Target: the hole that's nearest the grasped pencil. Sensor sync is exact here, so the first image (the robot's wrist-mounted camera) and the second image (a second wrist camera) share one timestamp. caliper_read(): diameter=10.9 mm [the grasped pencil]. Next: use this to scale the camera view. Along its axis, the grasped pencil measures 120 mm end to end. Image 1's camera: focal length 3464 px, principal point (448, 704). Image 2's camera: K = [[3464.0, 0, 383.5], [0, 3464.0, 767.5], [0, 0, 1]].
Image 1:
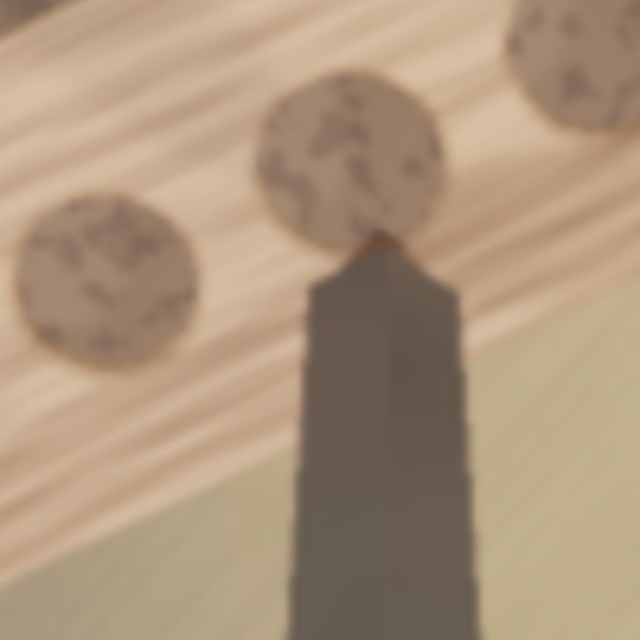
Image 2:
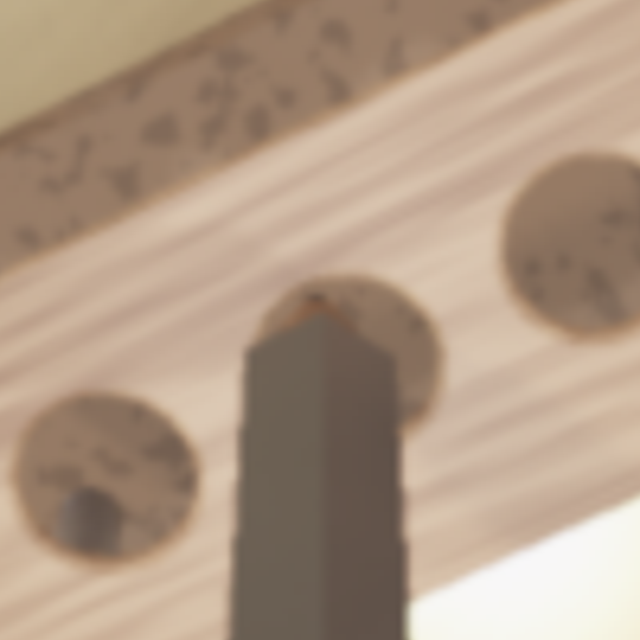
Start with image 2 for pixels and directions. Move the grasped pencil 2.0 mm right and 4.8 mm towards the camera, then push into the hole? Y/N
No. That move goes the wrong way. Shift the grasped pencil 2.0 mm right and 4.8 mm away from the camera. Then slide it straight in.
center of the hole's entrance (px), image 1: (350, 167)
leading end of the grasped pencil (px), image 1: (381, 236)
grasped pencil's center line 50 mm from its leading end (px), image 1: (381, 531)
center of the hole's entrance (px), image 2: (348, 368)
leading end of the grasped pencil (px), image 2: (317, 301)
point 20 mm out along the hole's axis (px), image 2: (350, 475)
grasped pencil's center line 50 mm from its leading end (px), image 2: (317, 595)
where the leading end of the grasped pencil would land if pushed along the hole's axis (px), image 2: (317, 300)
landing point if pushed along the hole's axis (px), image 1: (381, 236)
